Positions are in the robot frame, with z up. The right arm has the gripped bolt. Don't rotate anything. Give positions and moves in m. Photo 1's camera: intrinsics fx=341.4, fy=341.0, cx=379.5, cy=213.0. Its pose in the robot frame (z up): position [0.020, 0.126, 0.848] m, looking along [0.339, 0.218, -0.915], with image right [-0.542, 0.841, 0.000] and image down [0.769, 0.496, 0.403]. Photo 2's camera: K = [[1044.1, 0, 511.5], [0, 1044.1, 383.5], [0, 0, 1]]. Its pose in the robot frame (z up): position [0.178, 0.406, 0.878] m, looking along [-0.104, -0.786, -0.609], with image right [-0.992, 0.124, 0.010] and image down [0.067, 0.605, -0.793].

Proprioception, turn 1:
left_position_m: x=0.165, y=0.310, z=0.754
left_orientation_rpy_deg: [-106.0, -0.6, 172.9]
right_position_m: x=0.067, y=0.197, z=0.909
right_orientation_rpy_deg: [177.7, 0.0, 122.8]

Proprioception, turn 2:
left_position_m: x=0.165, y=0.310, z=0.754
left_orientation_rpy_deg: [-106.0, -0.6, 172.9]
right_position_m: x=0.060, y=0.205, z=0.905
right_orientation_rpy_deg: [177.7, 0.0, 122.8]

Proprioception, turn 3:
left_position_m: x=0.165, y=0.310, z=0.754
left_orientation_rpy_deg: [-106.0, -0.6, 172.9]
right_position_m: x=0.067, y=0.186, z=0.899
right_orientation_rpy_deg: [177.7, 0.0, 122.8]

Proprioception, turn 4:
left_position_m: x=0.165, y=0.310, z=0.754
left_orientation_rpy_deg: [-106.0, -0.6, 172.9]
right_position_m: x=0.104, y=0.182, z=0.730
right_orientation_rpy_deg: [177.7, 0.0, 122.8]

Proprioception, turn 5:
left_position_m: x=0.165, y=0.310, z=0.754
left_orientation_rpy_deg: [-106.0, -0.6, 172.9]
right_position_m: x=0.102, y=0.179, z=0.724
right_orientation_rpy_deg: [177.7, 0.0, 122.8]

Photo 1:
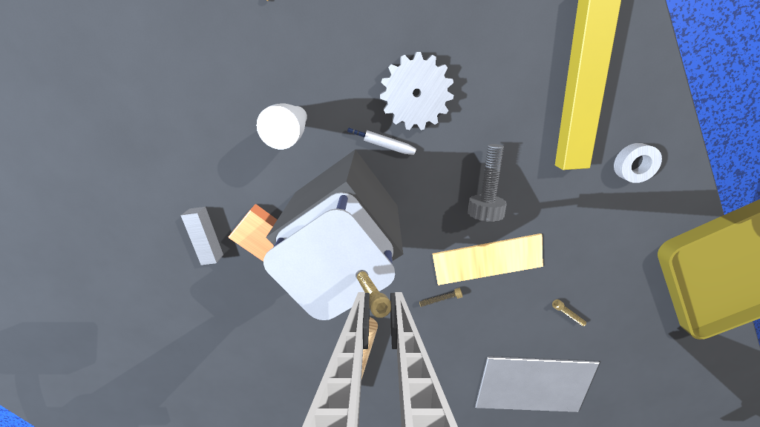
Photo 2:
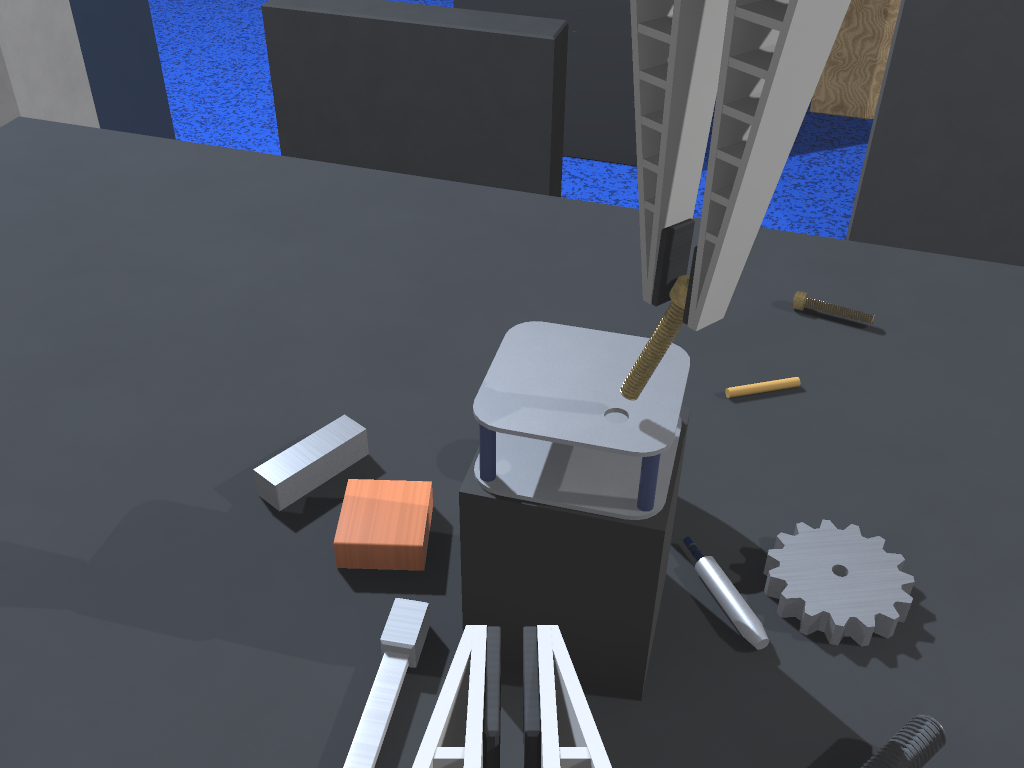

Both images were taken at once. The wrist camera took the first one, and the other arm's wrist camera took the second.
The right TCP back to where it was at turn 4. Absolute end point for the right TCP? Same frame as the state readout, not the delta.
x=0.104, y=0.182, z=0.730
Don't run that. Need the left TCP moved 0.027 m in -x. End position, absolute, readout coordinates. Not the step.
x=0.138, y=0.310, z=0.754
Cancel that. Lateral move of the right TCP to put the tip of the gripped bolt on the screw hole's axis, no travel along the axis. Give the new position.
x=0.105, y=0.181, z=0.724
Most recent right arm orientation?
[177.7, 0.0, 122.8]
